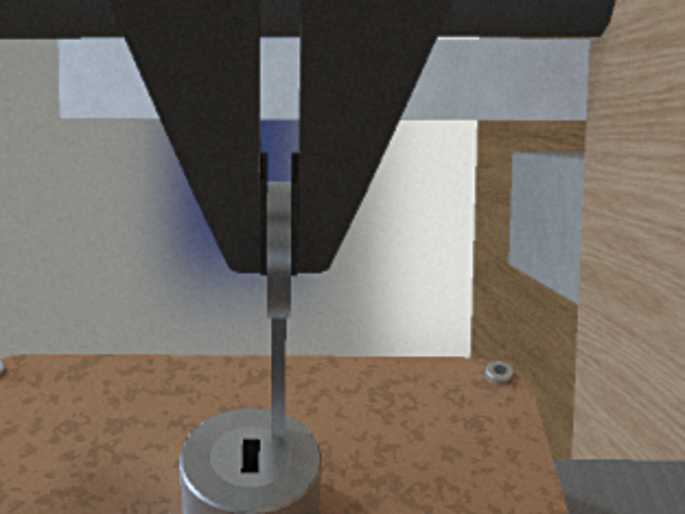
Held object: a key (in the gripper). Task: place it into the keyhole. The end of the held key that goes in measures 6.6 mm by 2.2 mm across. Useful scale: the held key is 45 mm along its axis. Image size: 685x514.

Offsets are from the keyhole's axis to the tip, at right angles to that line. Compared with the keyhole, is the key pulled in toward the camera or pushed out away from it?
Pushed out
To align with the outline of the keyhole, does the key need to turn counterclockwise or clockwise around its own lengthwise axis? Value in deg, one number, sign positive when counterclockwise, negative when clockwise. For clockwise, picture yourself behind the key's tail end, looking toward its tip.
0
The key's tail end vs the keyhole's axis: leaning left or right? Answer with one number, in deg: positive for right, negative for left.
0
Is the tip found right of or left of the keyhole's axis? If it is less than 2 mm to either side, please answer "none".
Right
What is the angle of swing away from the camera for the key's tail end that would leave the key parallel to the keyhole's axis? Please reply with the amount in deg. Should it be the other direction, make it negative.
0
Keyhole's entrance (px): (250, 456)
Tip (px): (278, 432)
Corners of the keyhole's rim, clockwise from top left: (242, 439), (260, 439), (259, 473), (241, 473)
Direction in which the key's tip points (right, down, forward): [0.00, 0.82, 0.58]
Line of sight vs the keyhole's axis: 44 degrees
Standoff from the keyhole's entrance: 0 mm
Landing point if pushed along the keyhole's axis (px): (278, 433)
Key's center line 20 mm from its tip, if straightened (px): (278, 335)
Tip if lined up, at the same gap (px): (250, 455)
